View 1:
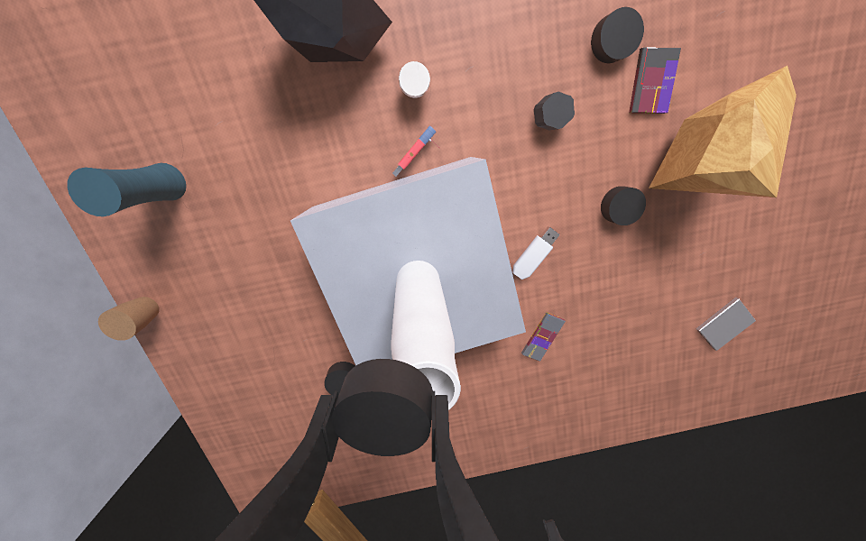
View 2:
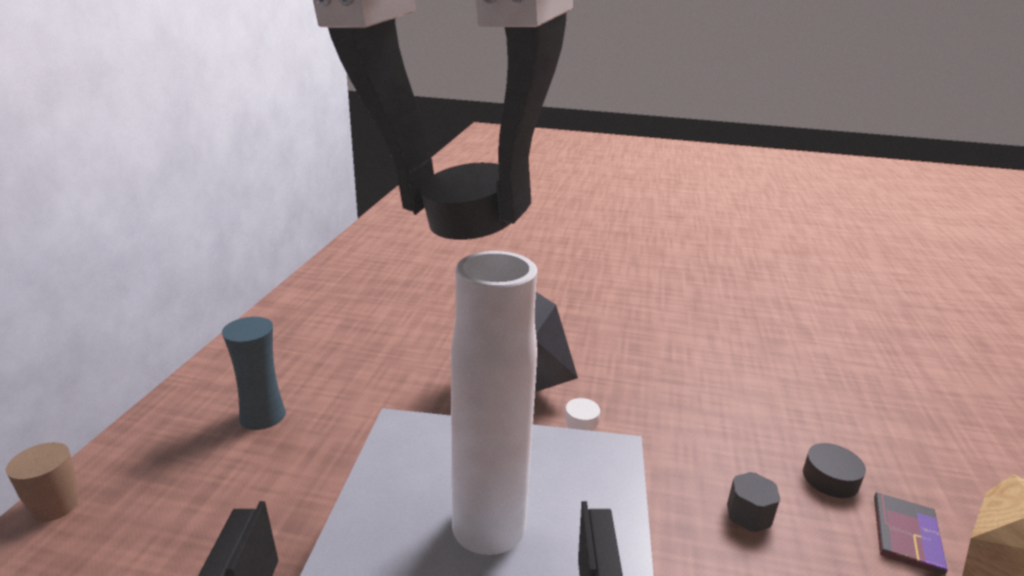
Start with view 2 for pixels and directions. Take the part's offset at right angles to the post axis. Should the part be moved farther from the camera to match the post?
No
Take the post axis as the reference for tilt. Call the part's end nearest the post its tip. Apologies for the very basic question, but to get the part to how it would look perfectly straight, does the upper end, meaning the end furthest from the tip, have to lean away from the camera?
Yes
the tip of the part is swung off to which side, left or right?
right
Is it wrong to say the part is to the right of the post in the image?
Yes
